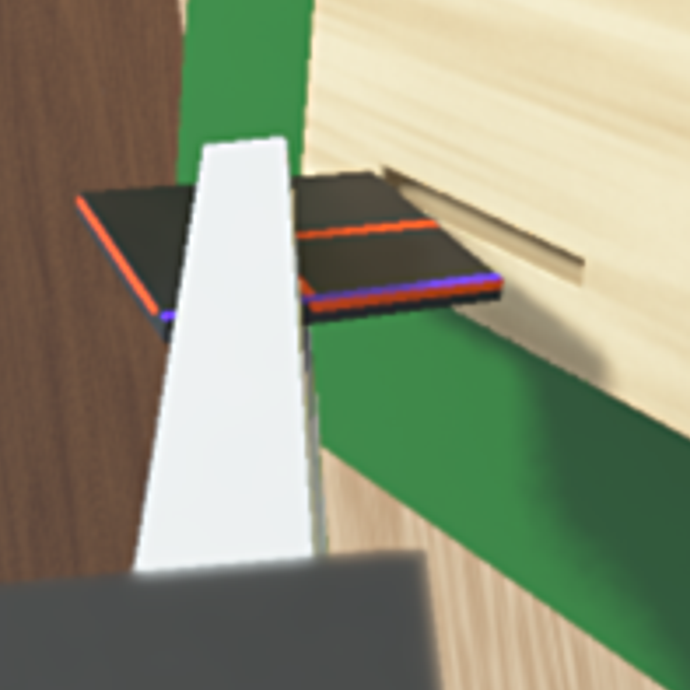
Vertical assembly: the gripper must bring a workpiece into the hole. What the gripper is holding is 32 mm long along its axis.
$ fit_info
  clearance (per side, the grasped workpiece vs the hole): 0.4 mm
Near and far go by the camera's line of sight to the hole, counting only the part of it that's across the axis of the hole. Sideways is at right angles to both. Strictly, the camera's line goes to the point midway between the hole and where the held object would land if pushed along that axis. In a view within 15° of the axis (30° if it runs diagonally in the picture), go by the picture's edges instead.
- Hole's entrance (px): (474, 223)
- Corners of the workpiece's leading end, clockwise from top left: (373, 169), (505, 278), (502, 300), (371, 188)
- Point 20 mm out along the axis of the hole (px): (334, 285)
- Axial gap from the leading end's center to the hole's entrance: 5.7 mm
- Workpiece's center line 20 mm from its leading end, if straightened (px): (283, 293)
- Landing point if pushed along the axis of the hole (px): (469, 213)
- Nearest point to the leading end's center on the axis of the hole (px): (437, 240)
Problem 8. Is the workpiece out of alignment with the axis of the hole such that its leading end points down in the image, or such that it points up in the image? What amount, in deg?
14° down
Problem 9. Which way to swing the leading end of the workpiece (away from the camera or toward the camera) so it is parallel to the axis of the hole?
Away
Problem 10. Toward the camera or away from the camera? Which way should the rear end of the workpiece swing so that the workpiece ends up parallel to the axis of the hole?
Toward
